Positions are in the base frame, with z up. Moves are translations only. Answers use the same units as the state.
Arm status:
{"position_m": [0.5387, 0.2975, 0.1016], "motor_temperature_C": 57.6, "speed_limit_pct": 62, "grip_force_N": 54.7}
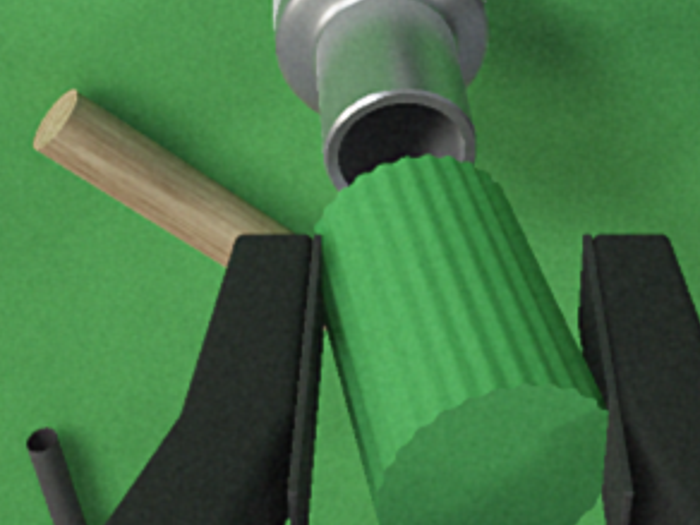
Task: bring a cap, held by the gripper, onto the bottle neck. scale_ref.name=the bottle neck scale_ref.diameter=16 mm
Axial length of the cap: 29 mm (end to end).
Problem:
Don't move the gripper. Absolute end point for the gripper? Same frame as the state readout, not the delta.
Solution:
[0.5387, 0.2975, 0.1016]
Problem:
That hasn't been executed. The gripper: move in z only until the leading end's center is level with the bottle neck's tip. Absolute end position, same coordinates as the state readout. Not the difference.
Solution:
[0.5387, 0.2975, 0.0929]
